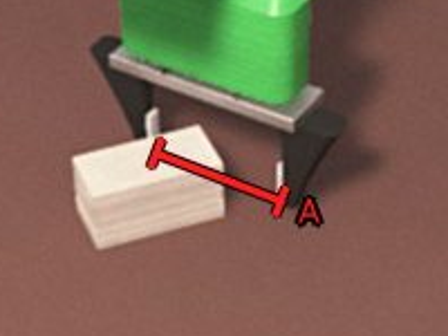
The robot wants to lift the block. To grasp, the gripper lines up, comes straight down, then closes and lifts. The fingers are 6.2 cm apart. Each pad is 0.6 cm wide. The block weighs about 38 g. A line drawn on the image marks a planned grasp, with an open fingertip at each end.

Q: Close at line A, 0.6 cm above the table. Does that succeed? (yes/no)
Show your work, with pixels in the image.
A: Open fingertips: (156, 153) and (280, 201)
Way in: clear.
The fingers overlap it by 2.1 cm from their tips.
They meet a corner or a slope.
That's too steep for friction to hold.
Answer: no
